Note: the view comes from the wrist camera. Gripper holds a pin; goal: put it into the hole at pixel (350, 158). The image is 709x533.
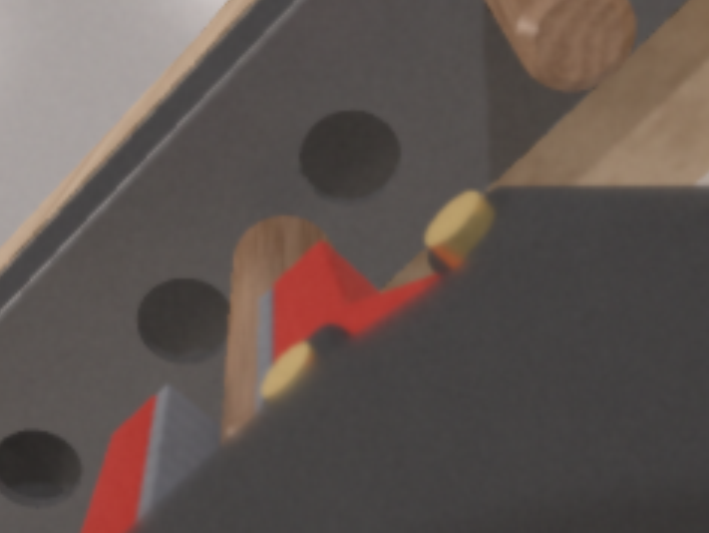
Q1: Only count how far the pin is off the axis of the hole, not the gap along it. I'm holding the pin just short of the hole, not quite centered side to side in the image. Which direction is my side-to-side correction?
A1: Rightward.

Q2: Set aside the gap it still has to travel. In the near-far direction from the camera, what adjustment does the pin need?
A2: Move it nearer the camera.

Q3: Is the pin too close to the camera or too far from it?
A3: Too far
